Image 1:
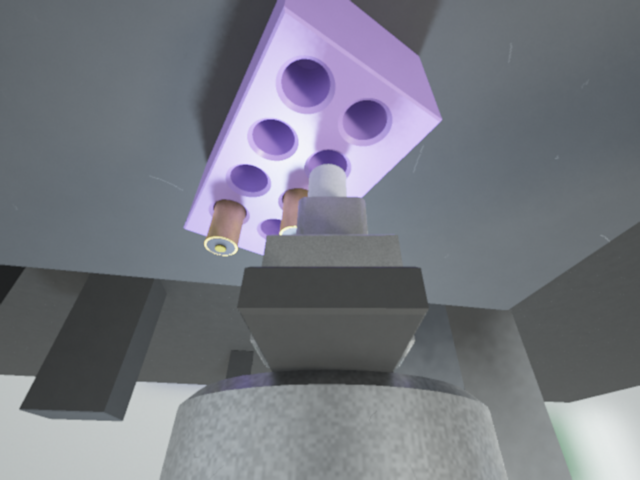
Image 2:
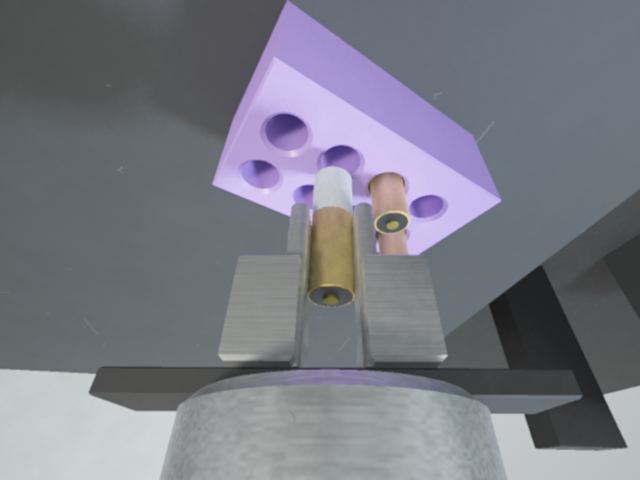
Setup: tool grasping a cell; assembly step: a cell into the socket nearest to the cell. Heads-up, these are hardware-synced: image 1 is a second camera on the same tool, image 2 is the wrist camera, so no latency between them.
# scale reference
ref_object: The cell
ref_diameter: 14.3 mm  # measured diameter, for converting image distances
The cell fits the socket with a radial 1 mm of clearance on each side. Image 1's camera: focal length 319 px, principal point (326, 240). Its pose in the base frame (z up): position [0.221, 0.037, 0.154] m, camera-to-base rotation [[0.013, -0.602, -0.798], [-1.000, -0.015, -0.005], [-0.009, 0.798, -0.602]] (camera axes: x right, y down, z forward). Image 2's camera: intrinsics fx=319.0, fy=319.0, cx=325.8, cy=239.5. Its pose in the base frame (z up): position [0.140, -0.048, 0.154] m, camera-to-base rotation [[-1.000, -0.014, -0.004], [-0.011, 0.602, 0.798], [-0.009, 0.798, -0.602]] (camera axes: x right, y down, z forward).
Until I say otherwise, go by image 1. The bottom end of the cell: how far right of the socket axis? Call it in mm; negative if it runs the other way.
0.0

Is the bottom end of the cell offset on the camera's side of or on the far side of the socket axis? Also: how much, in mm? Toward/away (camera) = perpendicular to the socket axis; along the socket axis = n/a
3.3 mm to the camera's side

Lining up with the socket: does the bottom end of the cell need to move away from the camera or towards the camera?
Away
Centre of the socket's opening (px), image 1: (327, 168)
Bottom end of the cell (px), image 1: (327, 178)
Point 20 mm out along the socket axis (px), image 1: (327, 204)
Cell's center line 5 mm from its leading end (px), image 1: (327, 187)
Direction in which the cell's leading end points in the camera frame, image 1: [0.01, -0.79, 0.61]
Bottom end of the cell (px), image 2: (332, 180)
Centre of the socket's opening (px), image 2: (340, 164)
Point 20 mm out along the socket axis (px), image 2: (341, 199)
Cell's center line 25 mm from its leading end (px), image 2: (332, 230)
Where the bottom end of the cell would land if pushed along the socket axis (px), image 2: (332, 164)
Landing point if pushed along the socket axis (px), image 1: (327, 162)

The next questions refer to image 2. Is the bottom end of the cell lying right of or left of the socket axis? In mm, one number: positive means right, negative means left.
-3.3

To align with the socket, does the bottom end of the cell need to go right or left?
Right
